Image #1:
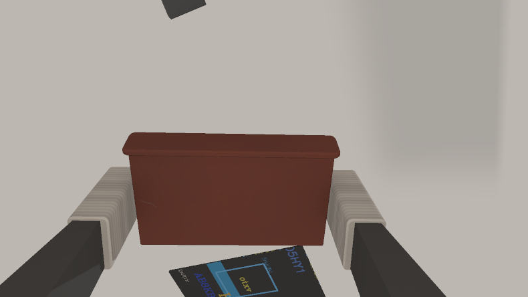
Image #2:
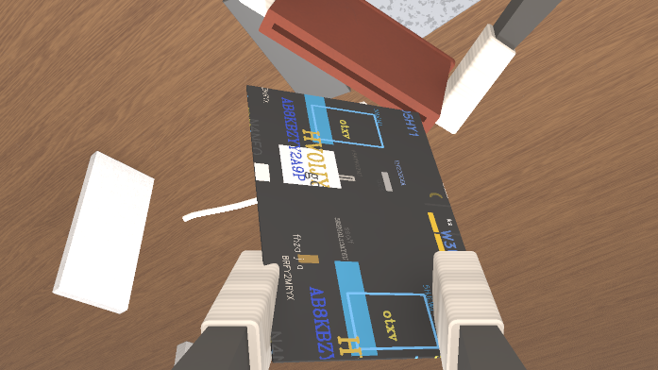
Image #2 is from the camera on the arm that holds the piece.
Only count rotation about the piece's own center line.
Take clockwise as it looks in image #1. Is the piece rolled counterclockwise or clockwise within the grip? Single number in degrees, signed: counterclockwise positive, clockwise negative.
19.6

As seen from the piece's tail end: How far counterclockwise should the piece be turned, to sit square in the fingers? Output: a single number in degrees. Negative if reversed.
19.6

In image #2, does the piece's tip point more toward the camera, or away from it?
away

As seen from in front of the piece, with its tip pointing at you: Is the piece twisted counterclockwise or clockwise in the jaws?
counterclockwise

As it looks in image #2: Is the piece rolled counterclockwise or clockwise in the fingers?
clockwise
